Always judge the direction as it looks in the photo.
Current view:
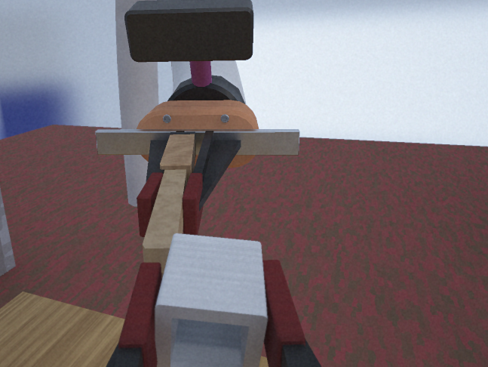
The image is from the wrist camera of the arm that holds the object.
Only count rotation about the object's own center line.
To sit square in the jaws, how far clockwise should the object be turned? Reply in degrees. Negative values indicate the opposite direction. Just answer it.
-4.6
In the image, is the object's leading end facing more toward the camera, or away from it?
away
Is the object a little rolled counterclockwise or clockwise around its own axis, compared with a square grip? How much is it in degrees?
clockwise, 4.6°
